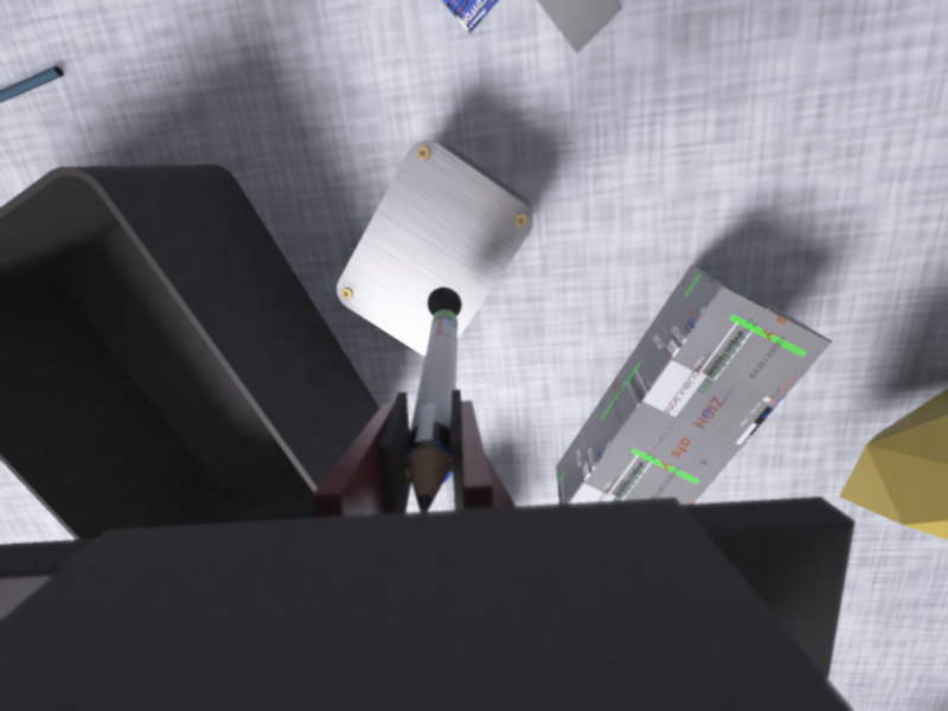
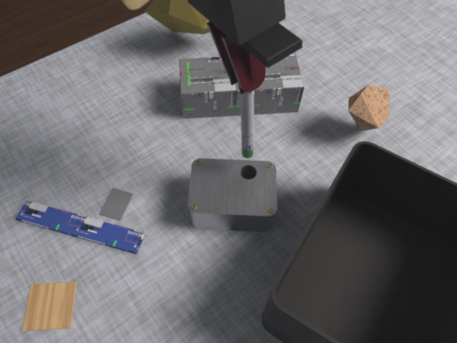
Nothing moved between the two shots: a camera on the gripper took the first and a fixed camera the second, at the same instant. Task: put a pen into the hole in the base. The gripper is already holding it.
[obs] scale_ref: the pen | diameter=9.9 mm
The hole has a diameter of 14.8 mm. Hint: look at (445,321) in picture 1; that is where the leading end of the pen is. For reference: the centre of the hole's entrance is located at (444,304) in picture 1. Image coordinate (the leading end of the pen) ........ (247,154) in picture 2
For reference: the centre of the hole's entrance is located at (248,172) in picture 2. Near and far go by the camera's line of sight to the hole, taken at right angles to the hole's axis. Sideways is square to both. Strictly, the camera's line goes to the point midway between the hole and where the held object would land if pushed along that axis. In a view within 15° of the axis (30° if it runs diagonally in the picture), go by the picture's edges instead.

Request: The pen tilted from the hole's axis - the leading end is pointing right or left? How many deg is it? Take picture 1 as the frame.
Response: 6.3° left

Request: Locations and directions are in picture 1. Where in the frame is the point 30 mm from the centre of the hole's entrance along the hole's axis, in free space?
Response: (430,327)

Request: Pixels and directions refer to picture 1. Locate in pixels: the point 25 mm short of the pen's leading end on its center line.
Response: (442,345)

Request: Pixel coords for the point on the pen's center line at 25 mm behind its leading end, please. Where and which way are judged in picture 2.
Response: (247,134)

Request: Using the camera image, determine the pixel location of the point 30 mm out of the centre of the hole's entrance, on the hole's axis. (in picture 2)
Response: (250,153)

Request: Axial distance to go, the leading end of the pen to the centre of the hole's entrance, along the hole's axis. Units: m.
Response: 0.0230 m

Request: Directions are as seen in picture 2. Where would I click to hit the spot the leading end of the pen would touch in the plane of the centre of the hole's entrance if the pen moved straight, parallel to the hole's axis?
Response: (246,168)

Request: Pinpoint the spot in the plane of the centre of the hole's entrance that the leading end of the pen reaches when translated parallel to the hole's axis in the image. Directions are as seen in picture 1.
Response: (453,304)

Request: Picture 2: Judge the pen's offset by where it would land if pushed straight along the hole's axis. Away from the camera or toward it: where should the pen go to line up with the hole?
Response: Toward it
